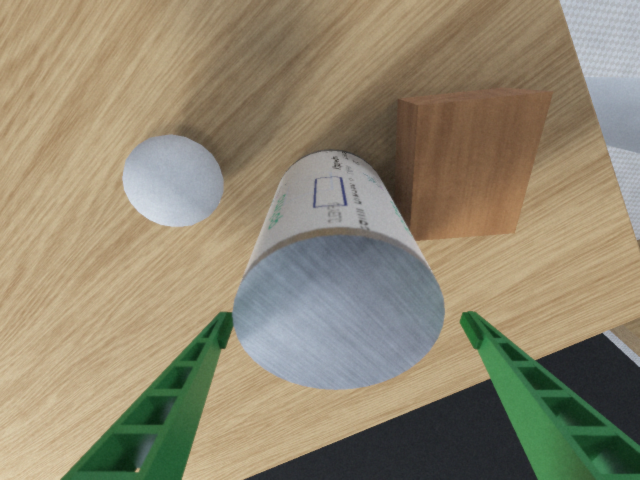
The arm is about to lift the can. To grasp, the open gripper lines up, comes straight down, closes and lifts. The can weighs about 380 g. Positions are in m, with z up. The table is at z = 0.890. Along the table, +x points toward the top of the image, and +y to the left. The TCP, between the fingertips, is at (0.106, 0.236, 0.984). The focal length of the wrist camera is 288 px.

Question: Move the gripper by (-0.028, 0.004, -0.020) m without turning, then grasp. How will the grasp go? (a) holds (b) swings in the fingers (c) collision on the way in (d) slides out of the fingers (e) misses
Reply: d

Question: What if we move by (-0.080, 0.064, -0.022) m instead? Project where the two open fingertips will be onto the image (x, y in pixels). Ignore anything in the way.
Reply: (159, 384) and (311, 384)

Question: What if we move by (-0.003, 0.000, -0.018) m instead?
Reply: (244, 293) and (443, 293)
